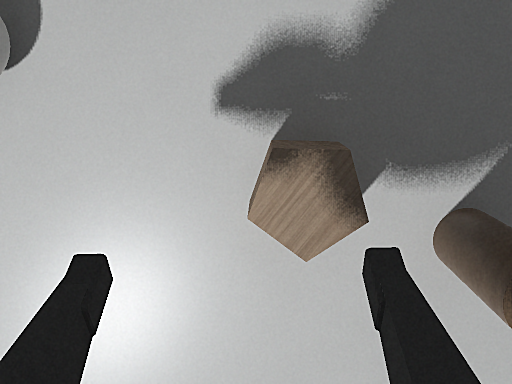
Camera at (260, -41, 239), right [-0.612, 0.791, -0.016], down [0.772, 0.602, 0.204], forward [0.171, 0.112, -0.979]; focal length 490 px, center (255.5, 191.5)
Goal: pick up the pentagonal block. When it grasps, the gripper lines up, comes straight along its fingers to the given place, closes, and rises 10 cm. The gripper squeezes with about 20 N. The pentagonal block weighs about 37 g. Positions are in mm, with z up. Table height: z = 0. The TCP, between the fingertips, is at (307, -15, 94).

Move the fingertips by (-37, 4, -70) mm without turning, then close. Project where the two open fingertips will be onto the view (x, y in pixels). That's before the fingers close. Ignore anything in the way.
(213, 154) and (393, 150)

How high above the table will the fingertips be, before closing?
24 mm

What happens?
It's held firmly, and lifts cleanly.
